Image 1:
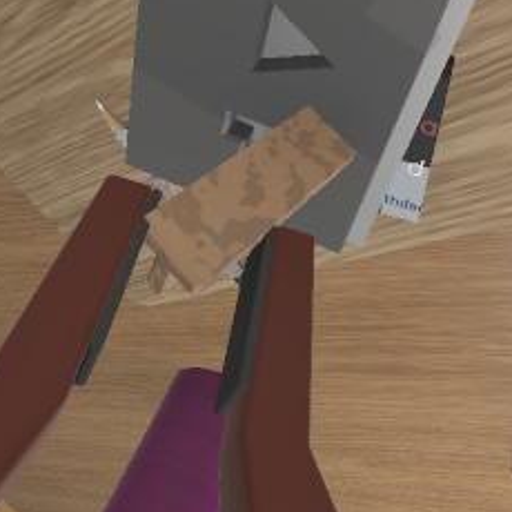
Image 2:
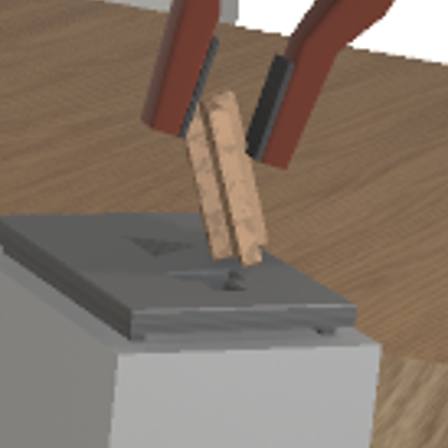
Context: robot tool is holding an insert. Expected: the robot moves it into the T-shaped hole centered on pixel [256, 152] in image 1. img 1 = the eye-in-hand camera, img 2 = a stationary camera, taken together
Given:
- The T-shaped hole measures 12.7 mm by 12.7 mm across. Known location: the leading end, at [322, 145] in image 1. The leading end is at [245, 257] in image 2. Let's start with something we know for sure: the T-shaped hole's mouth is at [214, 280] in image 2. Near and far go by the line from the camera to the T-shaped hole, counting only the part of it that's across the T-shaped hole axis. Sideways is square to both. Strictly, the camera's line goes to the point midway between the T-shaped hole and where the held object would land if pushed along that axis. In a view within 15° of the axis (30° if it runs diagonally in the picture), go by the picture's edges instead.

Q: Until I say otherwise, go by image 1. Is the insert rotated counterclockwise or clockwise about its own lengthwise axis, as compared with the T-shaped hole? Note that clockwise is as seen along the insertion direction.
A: Clockwise
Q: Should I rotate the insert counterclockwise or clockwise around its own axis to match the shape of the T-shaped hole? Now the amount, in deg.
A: 10 degrees counterclockwise
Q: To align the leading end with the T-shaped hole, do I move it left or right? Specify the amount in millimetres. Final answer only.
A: 10 mm left
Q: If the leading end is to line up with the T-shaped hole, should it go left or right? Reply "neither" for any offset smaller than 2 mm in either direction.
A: Left
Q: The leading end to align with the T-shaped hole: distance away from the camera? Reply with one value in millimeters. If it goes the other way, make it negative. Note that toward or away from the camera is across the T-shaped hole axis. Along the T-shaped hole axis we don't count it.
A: +11
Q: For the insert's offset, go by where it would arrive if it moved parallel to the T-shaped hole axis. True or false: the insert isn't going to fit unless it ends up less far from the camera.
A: False
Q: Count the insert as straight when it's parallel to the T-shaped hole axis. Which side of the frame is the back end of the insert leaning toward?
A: Left
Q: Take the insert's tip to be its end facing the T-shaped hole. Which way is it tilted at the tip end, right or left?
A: right
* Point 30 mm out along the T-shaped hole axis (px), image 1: [165, 296]
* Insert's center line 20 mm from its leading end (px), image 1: [236, 213]
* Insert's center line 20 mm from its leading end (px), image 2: [223, 164]
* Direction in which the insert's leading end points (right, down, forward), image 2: [0.22, 0.92, 0.33]
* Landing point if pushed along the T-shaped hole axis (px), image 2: [244, 265]
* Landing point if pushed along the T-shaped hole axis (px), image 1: [325, 139]
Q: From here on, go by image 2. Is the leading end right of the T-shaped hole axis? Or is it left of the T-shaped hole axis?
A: Right
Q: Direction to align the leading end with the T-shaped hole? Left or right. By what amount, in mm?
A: 5 mm left
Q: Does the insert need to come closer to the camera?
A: Yes.
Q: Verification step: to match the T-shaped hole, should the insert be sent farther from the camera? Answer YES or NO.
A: NO
